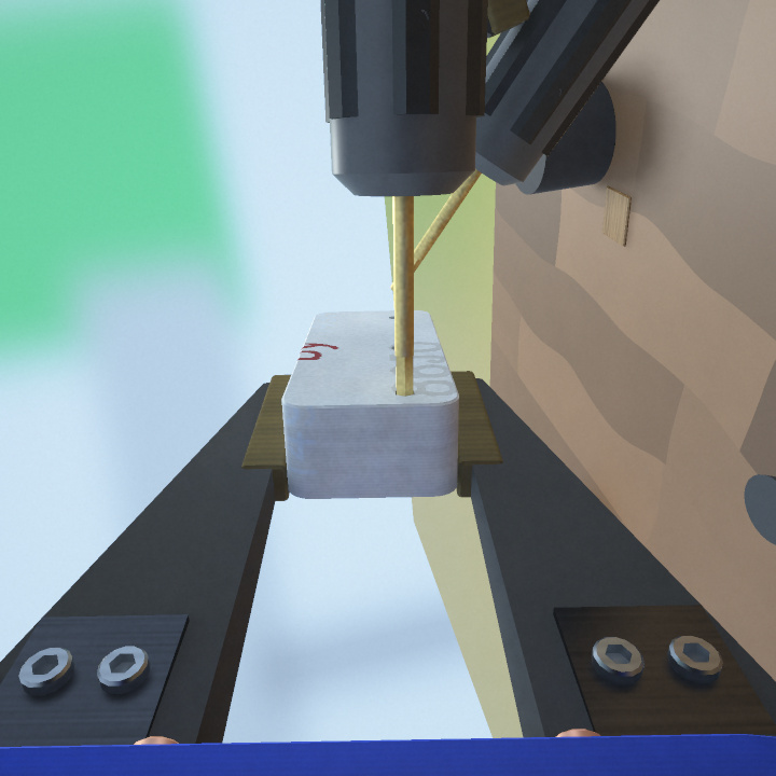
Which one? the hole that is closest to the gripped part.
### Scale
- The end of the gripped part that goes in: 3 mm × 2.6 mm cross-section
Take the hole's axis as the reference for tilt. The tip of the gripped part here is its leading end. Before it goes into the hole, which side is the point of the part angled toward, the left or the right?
It's angled toward the left.
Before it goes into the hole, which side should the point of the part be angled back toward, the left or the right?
It should be angled back toward the right.
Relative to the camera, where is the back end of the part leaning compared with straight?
Toward the camera
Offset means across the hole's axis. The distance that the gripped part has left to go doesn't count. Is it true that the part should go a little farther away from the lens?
No
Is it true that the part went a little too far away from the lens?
Yes
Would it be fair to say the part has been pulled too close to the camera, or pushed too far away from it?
pushed
